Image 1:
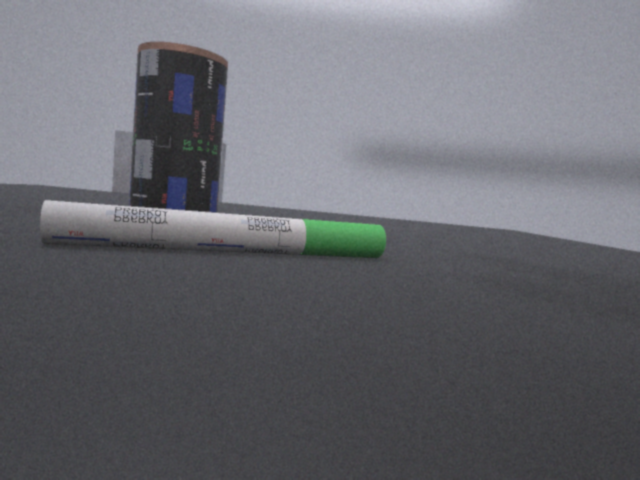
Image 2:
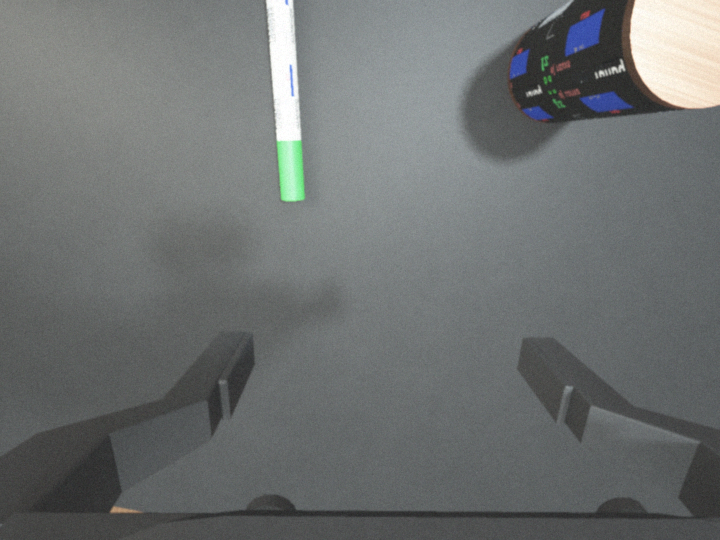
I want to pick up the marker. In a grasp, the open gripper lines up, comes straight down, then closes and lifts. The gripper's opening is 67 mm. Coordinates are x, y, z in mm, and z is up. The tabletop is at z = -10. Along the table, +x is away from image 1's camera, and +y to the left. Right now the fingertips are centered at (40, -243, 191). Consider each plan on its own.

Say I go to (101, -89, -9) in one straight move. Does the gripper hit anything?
Yes

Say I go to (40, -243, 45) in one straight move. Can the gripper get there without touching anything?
Yes.

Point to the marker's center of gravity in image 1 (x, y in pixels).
(234, 233)

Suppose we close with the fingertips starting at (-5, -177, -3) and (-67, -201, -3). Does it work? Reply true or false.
true

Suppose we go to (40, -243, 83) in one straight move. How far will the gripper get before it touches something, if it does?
All the way

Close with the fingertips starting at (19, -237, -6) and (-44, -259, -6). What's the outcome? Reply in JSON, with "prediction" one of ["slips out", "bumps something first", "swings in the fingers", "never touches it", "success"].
{"prediction": "success"}

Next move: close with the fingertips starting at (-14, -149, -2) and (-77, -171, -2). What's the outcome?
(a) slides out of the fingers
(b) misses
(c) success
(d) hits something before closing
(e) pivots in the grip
c

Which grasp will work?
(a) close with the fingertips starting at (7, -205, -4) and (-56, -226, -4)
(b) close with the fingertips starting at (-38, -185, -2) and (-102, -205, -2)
(a)

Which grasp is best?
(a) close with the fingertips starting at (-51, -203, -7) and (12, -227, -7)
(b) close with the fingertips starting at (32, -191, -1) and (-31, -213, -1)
(a)
